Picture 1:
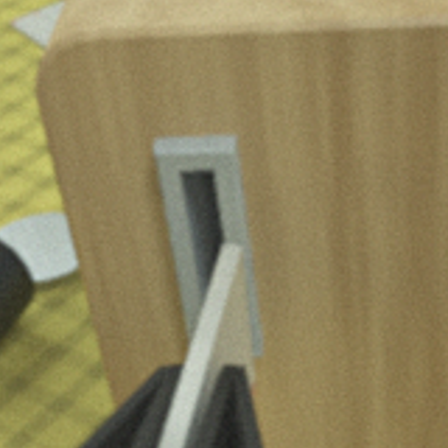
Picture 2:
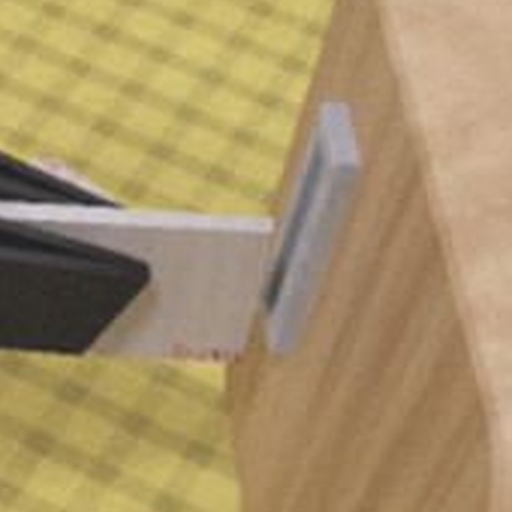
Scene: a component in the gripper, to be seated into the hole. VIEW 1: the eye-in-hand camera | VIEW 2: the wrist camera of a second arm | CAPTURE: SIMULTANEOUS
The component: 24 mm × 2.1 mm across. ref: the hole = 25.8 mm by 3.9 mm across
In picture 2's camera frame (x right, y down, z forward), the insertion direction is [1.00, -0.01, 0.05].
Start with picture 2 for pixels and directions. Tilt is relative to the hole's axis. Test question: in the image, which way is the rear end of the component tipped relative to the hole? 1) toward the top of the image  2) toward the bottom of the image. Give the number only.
1
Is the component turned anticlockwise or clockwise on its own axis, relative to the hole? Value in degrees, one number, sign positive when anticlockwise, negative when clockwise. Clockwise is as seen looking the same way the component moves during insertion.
-2
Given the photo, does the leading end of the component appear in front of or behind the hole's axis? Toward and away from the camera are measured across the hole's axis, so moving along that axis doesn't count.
Behind
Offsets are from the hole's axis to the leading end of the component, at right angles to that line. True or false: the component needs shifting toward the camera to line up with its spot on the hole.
True
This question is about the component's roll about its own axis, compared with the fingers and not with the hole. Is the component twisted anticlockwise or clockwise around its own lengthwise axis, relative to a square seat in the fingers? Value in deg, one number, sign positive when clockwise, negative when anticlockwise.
0
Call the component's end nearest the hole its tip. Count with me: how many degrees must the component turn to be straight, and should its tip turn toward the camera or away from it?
8 degrees, away from the camera.
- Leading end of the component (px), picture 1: (241,320)
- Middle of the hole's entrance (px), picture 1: (211,263)
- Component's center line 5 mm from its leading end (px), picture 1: (233,350)
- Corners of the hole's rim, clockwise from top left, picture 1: (179,170), (214,169), (240,344), (208,345)
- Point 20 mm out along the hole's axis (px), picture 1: (193,377)
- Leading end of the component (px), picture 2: (257,294)
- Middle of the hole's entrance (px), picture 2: (292,235)
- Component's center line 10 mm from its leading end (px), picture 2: (168,289)
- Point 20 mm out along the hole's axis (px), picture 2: (114,234)
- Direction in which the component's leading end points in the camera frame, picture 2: [1.00, 0.07, -0.07]
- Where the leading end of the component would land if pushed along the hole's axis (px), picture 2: (283,294)
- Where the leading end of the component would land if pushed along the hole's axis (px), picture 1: (243,305)
